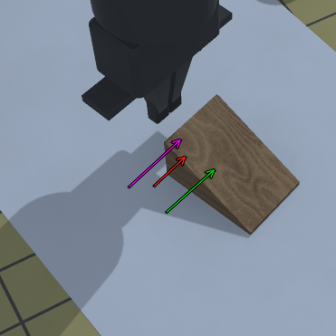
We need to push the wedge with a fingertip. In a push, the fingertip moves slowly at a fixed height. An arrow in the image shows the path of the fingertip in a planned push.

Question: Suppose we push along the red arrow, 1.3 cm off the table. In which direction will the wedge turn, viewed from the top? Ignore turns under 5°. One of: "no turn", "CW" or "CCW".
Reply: CW
